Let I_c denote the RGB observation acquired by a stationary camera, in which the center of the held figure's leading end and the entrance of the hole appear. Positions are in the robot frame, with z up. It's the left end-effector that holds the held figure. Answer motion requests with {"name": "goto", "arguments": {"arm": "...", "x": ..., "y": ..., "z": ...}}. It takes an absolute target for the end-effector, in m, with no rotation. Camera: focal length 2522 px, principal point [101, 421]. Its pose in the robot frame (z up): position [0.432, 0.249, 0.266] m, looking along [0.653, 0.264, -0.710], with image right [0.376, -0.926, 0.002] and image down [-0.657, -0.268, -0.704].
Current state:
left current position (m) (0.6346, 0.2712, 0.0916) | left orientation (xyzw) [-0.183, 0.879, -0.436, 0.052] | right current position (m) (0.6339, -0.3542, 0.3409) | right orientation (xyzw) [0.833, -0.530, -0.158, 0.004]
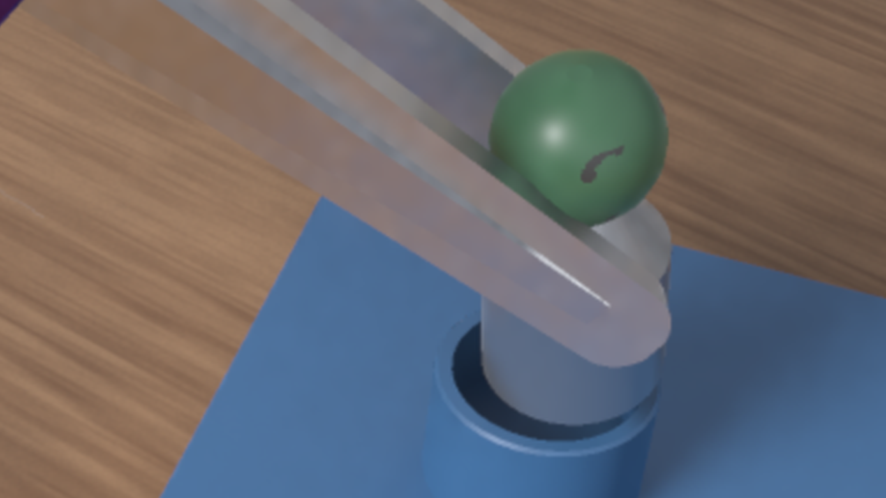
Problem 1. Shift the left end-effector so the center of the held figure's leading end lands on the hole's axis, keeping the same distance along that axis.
{"name": "goto", "arguments": {"arm": "left", "x": 0.6348, "y": 0.2735, "z": 0.0916}}
